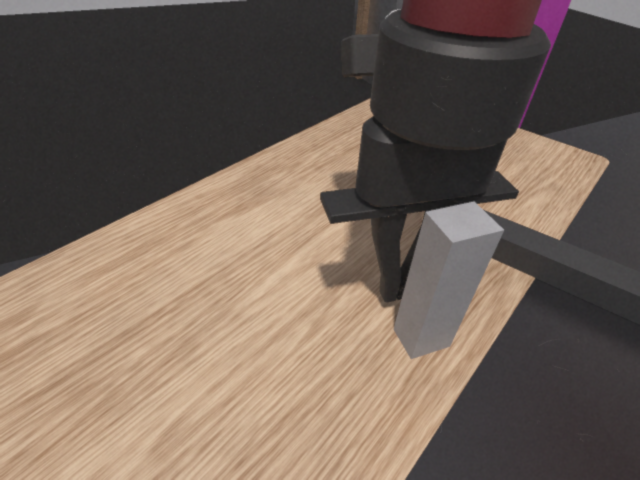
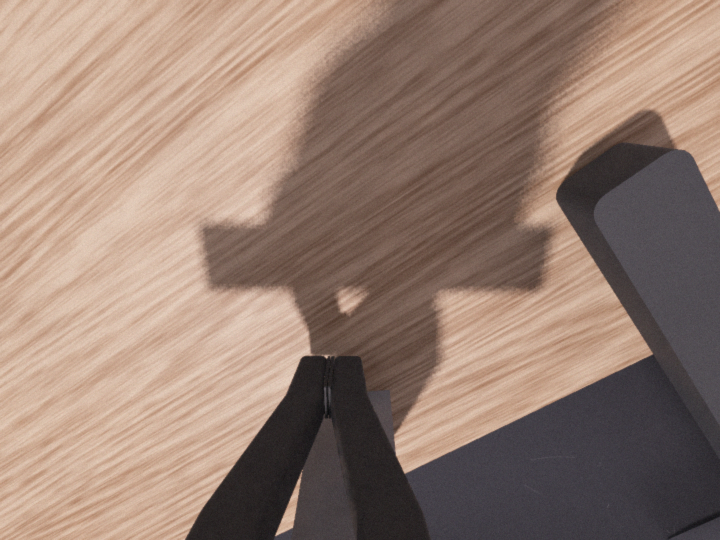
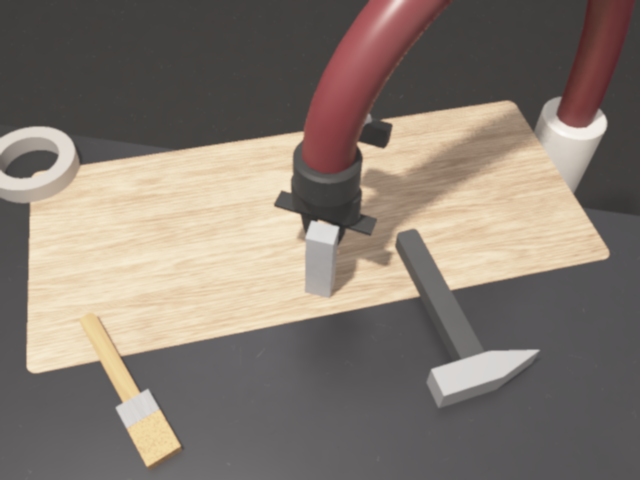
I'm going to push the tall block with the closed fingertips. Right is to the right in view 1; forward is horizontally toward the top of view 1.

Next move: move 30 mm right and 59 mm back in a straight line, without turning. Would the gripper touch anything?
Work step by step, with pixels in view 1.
Path of the gripper's tip: [395, 293] to [459, 371]
Height above the table: 12 mm to 12 mm
After 6 mm, the body of the gripper hits the tall block at [473, 205].
Answer: Yes
